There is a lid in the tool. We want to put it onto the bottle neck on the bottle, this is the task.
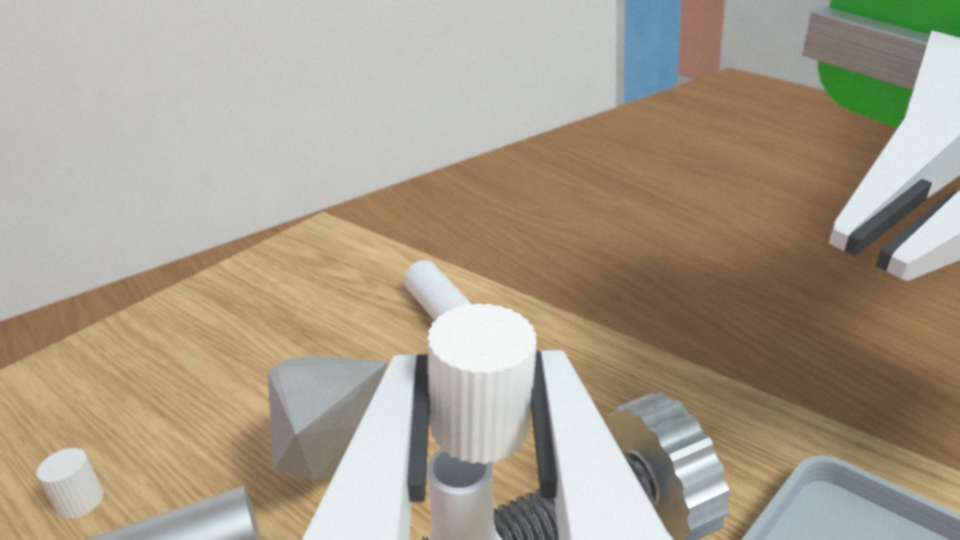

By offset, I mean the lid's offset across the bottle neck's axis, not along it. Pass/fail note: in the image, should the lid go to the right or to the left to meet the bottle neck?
To the left
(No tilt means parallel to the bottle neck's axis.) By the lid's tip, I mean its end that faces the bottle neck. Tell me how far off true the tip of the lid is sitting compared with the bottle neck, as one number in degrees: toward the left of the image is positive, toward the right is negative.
2°
